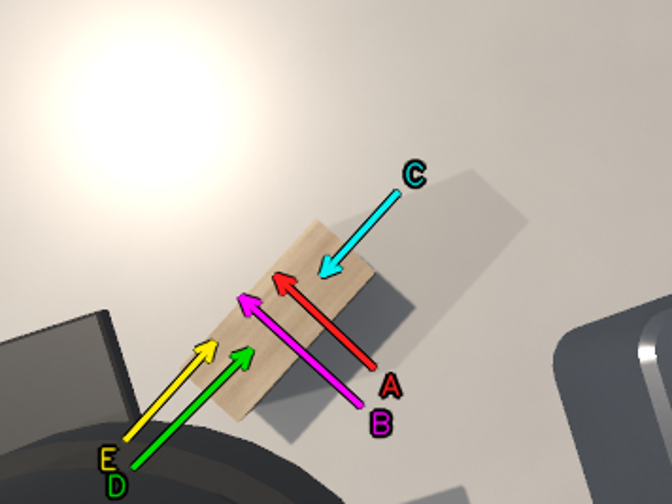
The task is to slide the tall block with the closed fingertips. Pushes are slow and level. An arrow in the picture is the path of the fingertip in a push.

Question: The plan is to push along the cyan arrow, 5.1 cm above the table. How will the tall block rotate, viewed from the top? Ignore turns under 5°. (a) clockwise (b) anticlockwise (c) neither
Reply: c
